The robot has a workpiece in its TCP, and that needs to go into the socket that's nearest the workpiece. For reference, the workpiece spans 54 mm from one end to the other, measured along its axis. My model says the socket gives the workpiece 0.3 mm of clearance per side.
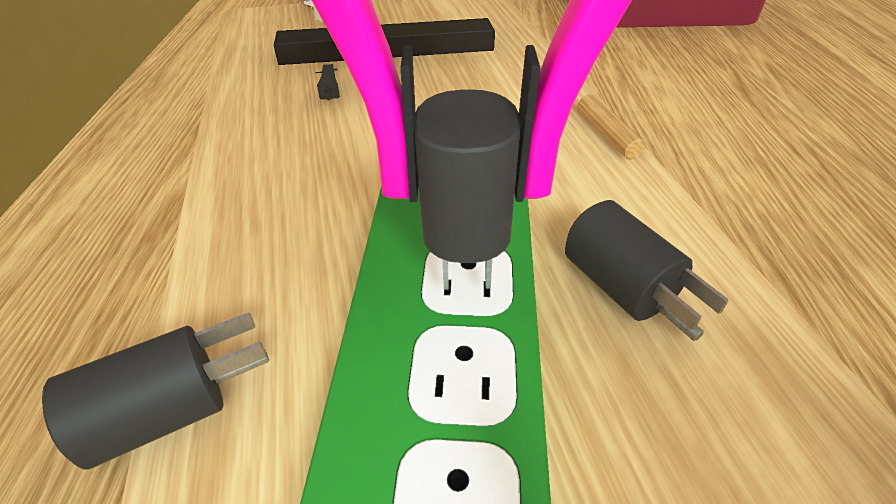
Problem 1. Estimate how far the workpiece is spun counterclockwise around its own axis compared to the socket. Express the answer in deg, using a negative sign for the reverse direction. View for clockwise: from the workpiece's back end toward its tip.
4
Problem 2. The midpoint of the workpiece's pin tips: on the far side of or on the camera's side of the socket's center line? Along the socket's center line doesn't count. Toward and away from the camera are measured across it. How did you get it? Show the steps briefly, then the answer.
Tip at [466, 269], socket at [467, 276]
Gap along the axis ≈ 8.6 mm
Pushed straight in, it lands at [465, 287]
Its miss has a component of 11.4 px towards the camera
Scale that way ≈ 2.26 px/mm
Offset = 11.4 / 2.26 = 5.0 mm
Answer: Camera's side
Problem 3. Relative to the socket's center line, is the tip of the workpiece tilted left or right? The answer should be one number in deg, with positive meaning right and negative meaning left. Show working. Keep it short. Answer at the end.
Tip at [466, 269]
50 mm back along its center line: [466, 131]
If it were straight, that would be at [470, 128]
The difference has a component of 3.9 px left
At about 4.1 px/mm, that's 3.9 / 4.1 = 1.0 mm
Its back end leans asin(1.0 / 50) = 1° that way, so its tip points right
Answer: 1
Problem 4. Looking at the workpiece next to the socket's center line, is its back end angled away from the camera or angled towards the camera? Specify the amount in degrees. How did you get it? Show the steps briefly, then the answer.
Tip at [466, 269]
50 mm back along its center line: [466, 131]
If it were straight, that would be at [470, 128]
The difference has a component of 2.6 px towards the camera
At about 2.18 px/mm, that's 2.6 / 2.18 = 1.2 mm
Its back end leans asin(1.2 / 50) = 1° that way, so its tip points away from the camera
Answer: Towards, 1 degree
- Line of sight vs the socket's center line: 43 degrees
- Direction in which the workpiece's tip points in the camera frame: [0.02, 0.70, 0.72]
